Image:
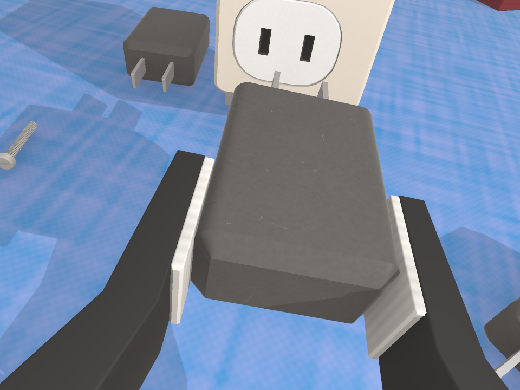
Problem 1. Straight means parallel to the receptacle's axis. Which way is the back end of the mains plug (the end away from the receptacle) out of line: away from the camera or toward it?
Away from the camera
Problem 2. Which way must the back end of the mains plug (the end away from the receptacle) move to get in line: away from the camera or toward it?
Toward it
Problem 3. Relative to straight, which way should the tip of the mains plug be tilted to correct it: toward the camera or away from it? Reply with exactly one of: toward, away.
away
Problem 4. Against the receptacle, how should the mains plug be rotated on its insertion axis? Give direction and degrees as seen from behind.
Anticlockwise 4°
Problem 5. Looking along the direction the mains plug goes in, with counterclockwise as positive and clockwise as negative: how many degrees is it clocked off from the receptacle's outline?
-4°
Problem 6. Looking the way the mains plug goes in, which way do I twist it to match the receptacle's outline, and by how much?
Counterclockwise, 4°
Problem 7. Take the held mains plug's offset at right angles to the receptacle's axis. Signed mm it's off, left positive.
-4 mm
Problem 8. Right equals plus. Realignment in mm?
-4 mm
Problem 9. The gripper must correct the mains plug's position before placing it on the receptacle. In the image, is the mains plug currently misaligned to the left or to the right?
To the right
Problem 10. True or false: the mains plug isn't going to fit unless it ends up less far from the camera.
True
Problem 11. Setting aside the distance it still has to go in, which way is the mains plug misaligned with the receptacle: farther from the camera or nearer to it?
Farther
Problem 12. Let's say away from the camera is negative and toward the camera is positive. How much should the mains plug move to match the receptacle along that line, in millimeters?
+3 mm
